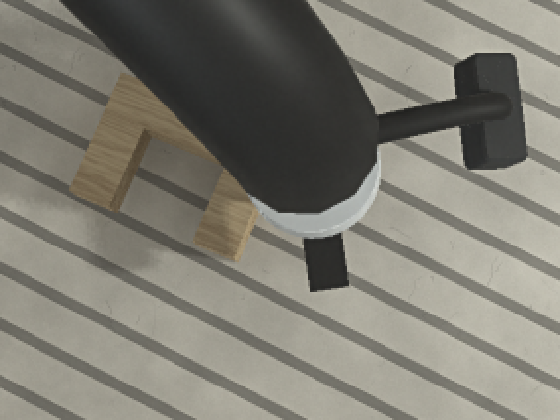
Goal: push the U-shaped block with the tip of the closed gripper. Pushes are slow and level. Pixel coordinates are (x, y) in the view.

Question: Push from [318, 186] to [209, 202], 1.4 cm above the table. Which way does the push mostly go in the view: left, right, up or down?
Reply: left

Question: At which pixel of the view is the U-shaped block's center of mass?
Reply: [184, 158]

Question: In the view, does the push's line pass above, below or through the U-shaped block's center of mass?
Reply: Below it

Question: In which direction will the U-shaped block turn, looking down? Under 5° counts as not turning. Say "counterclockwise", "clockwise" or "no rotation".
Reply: clockwise
